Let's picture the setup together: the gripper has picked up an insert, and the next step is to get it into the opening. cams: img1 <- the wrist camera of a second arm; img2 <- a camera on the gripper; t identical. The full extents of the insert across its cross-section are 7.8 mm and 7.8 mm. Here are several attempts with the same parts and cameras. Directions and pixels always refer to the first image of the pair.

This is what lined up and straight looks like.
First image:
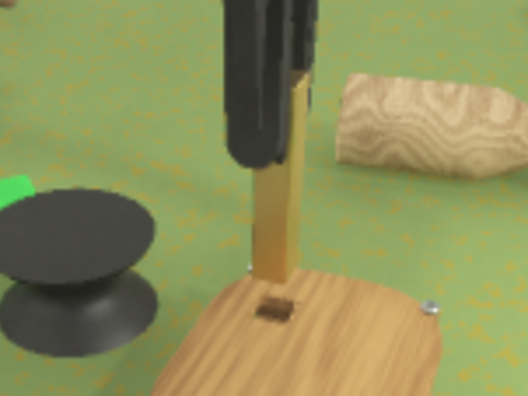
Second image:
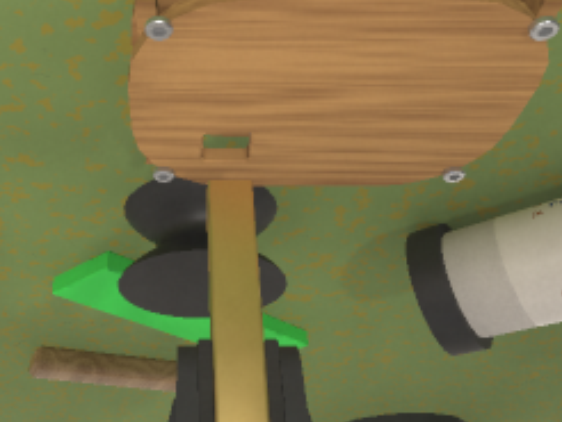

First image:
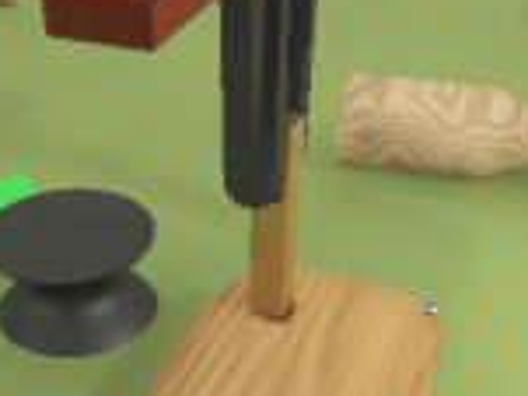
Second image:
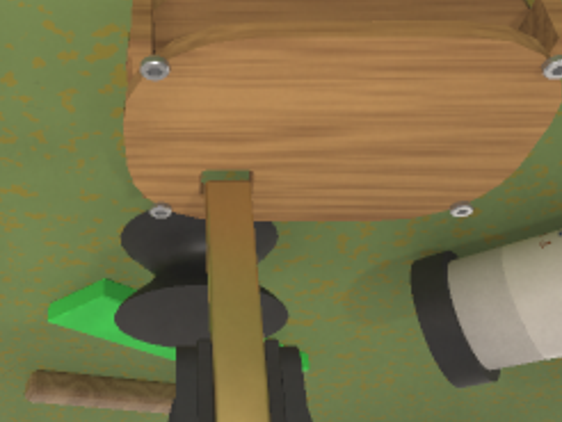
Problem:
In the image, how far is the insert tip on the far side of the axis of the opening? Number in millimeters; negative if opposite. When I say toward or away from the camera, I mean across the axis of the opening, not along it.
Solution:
0.0
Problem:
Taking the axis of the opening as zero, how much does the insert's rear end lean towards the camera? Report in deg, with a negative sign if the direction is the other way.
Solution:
0
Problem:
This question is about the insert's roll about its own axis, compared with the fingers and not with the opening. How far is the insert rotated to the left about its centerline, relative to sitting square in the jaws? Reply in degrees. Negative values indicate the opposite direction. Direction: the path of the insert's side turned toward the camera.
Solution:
0
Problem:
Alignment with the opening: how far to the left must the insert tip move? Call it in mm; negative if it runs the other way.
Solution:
-0.4
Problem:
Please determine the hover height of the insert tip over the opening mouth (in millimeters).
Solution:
1.1 mm

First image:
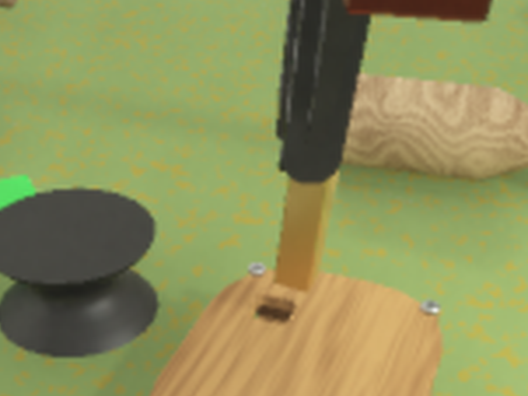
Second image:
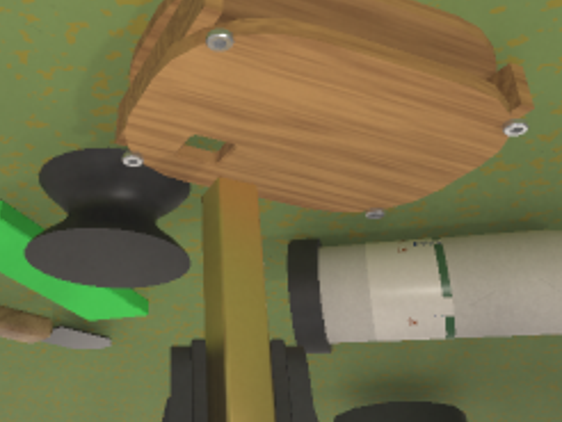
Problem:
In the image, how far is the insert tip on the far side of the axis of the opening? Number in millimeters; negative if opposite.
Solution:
-3.9
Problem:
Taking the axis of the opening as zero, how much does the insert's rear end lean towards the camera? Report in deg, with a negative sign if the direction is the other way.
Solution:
2
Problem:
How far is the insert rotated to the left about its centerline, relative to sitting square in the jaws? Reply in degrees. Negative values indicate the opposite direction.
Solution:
22
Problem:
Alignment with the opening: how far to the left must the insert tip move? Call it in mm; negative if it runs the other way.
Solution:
4.7
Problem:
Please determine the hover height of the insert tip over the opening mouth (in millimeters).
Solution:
10.6 mm

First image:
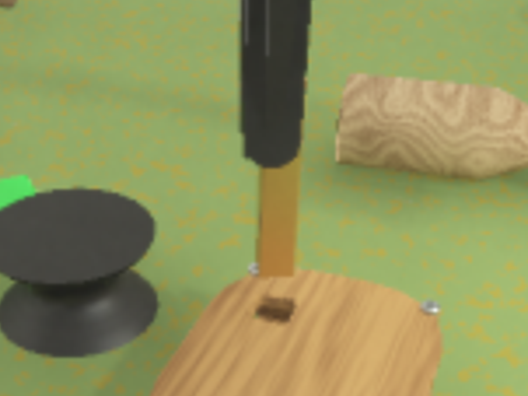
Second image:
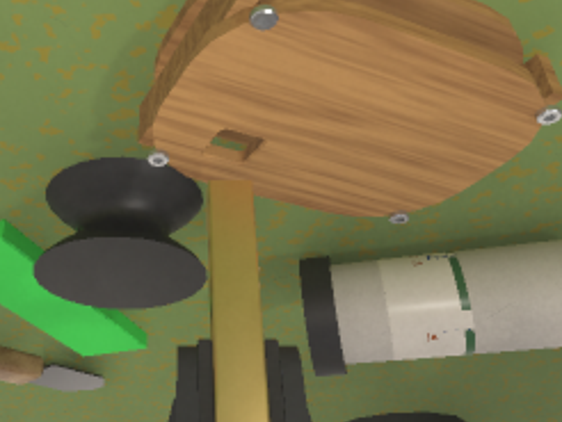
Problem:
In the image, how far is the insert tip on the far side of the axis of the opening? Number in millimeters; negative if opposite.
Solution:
1.3
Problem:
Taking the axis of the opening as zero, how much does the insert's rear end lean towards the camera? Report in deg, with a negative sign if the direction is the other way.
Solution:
0
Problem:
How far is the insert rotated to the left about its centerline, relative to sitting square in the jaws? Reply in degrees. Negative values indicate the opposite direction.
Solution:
0
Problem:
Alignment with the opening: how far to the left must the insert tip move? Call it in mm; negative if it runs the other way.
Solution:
0.1
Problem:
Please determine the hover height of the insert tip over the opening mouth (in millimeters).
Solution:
9.6 mm
